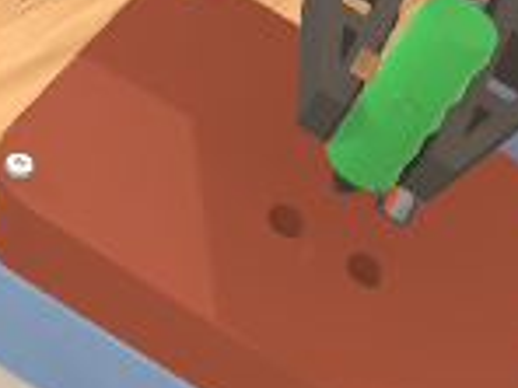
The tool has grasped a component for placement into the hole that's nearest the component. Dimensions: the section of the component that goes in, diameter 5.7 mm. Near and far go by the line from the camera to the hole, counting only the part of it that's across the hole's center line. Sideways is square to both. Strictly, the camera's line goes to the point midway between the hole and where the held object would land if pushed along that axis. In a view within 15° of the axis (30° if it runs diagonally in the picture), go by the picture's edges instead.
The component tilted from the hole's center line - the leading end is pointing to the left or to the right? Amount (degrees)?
2.1 deg left
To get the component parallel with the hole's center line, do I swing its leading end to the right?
Yes
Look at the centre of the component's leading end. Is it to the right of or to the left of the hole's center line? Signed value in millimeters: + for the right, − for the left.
4
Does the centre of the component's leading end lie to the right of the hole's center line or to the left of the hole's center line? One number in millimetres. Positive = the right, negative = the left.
4
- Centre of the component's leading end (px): (341, 186)
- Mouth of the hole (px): (286, 220)
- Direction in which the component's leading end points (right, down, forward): [-0.28, 0.57, 0.77]
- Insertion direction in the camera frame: [-0.25, 0.60, 0.76]
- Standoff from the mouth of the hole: 11 mm
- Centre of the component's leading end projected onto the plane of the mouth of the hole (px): (311, 230)
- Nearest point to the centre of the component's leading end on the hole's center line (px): (315, 175)
